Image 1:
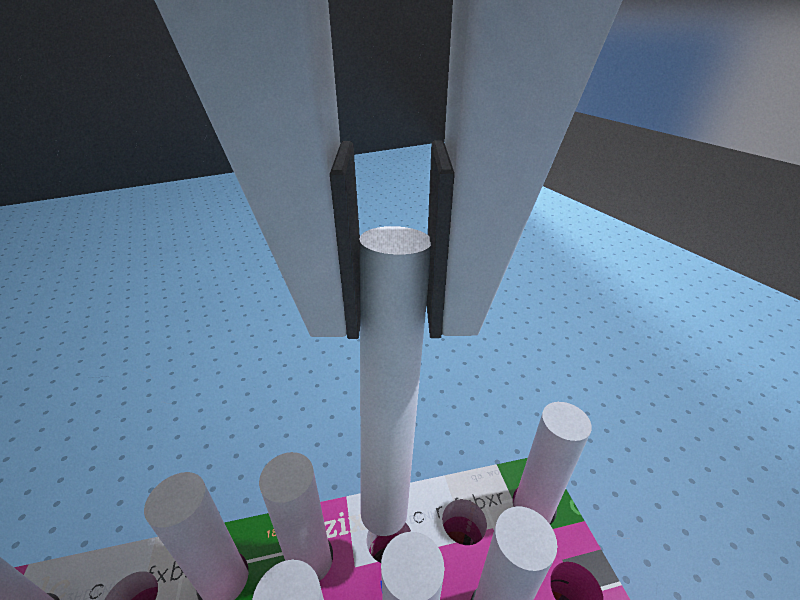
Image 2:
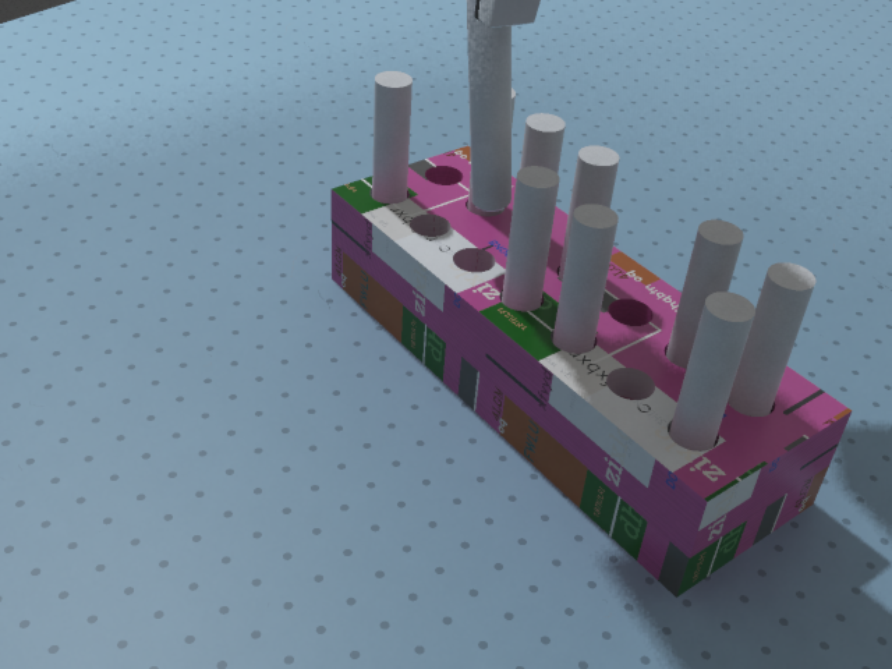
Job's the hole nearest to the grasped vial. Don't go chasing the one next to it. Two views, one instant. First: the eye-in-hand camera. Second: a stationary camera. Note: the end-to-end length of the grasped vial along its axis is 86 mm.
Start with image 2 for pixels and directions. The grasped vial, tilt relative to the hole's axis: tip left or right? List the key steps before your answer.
Tip at (491, 202)
50 mm back along its center line: (489, 64)
If it were straight, that would be at (506, 64)
The difference has a component of 16.2 px left
At about 3.21 px/mm, that's 16.2 / 3.21 = 5.0 mm
Its tail end leans asin(5.0 / 50) = 6° that way, so its tip points right
Final answer: Right
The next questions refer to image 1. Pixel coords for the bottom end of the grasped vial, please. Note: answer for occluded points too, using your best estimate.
(383, 514)
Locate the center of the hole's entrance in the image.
(389, 539)
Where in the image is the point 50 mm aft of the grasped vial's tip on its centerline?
(389, 384)
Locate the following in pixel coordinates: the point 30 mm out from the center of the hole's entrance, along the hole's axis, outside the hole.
(388, 490)
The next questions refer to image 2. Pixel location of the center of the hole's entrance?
(474, 260)
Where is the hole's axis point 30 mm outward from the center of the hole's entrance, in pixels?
(481, 187)
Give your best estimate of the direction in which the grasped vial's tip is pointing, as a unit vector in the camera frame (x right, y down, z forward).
[0.03, 0.77, 0.63]
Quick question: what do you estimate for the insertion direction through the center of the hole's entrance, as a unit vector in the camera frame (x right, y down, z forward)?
[-0.07, 0.77, 0.63]
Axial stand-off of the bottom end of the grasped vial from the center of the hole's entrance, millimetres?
24.1 mm
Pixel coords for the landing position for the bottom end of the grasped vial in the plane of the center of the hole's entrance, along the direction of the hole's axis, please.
(485, 260)
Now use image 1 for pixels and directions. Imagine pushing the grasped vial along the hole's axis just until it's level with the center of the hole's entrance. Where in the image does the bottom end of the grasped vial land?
(385, 551)
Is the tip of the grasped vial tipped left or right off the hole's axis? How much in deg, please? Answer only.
Left, 2°
